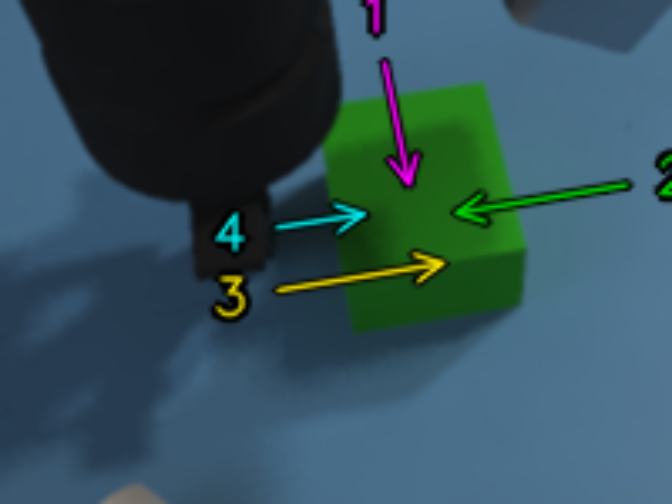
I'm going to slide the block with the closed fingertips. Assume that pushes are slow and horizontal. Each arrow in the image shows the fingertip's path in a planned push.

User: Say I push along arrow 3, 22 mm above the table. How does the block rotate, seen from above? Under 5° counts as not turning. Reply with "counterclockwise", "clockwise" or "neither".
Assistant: counterclockwise
